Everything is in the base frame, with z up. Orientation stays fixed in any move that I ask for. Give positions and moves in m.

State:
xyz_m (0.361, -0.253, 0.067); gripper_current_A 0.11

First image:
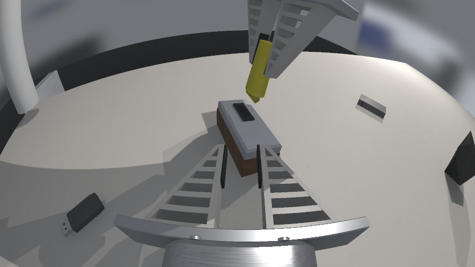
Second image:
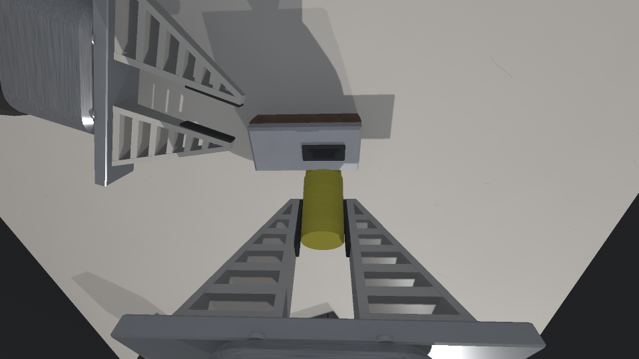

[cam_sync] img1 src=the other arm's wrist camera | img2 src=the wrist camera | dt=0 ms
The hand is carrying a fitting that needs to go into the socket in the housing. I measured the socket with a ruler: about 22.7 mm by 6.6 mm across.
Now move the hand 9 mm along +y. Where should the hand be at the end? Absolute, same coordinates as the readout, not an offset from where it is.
(0.361, -0.244, 0.067)
